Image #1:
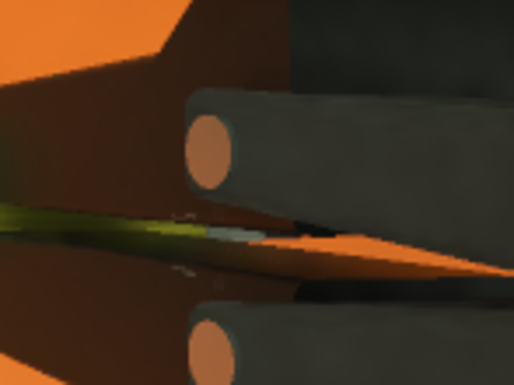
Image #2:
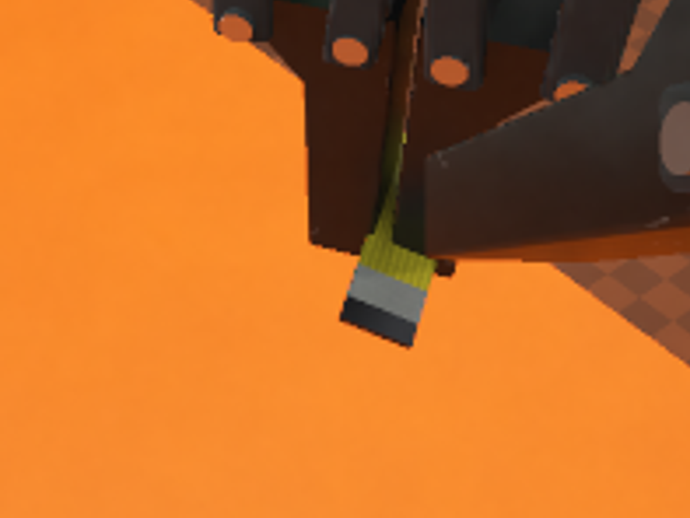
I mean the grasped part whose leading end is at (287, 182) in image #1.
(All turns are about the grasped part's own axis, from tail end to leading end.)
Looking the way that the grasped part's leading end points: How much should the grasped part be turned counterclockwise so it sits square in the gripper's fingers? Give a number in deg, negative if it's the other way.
-14
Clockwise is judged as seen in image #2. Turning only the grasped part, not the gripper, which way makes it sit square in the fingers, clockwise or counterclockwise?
counterclockwise
